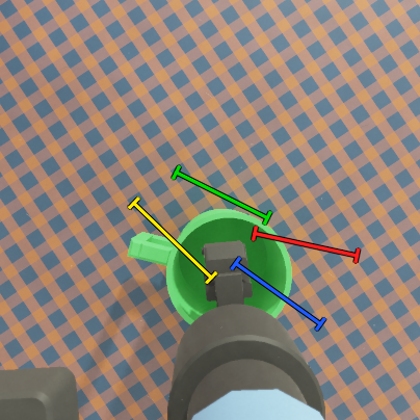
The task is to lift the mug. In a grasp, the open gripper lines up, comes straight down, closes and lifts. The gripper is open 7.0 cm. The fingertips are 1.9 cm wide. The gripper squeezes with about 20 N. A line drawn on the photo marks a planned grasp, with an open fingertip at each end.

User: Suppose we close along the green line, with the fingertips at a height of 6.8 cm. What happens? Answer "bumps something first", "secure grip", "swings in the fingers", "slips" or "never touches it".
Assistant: bumps something first
